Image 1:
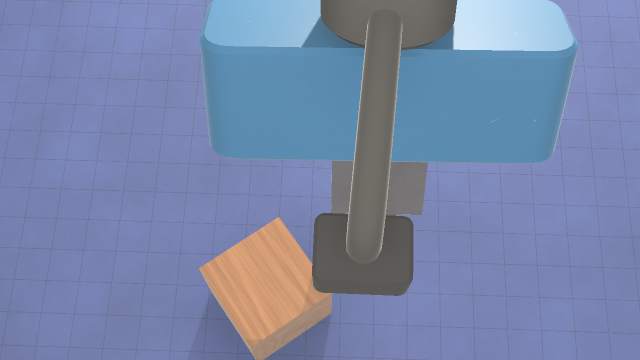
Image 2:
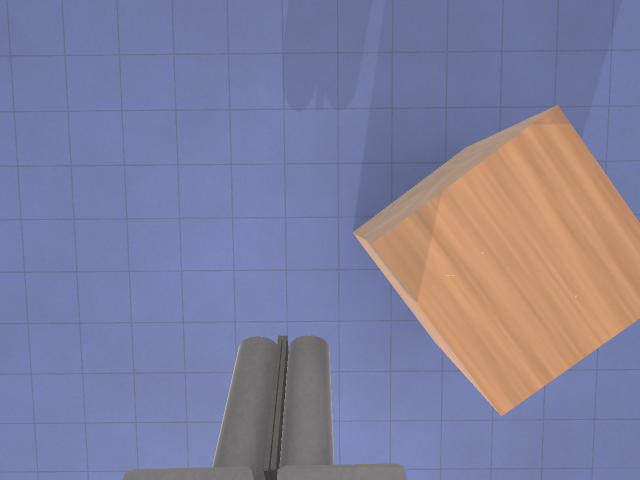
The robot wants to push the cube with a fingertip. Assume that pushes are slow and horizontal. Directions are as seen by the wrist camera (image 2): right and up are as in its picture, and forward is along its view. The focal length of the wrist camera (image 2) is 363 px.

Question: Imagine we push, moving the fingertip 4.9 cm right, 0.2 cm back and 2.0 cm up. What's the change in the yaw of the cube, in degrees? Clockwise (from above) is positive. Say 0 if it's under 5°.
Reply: 0
